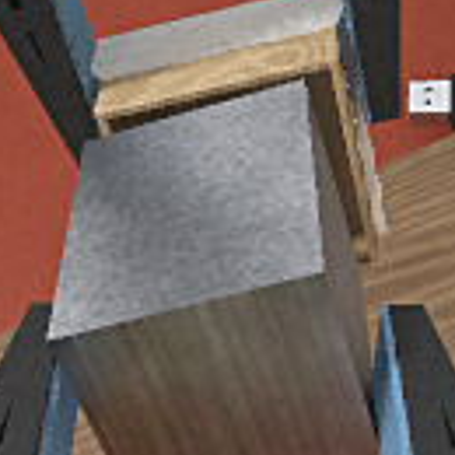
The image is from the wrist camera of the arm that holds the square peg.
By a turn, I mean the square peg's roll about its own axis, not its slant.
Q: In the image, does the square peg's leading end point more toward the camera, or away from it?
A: Away

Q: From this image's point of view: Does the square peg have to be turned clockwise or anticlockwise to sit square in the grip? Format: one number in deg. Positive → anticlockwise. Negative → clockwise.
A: -17.5

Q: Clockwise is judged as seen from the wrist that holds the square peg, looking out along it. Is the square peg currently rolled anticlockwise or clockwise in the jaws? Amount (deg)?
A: 17.5 deg anticlockwise
